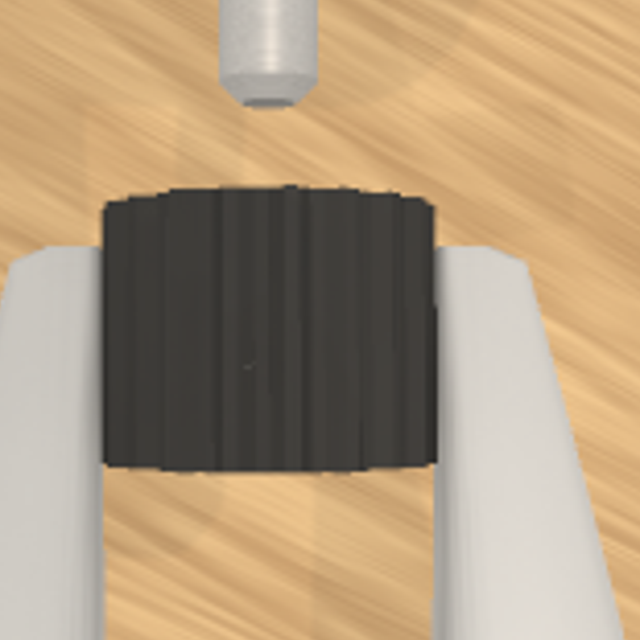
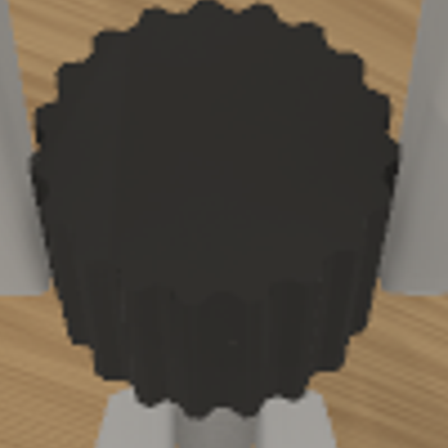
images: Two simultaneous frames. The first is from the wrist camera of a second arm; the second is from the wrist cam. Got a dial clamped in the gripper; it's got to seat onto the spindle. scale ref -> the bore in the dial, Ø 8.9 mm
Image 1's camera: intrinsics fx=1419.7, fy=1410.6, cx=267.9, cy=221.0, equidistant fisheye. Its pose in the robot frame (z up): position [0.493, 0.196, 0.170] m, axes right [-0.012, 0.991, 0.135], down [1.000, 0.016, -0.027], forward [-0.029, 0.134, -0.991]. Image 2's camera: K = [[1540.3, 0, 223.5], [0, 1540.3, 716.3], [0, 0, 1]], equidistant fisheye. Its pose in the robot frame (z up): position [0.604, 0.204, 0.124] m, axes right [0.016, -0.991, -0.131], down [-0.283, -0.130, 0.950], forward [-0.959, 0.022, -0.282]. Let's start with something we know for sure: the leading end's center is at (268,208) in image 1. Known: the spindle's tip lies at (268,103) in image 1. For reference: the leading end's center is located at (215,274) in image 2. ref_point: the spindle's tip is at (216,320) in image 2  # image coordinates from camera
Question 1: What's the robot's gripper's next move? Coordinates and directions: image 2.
It's lined up and straight, so push it straight on.
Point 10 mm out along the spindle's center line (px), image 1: (268,218)
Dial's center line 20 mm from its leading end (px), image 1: (269,443)
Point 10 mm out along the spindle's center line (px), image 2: (215,270)
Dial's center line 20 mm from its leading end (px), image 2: (214,154)
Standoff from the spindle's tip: 9.1 mm
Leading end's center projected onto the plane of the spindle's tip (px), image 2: (215,319)
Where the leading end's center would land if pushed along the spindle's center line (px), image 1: (268,103)
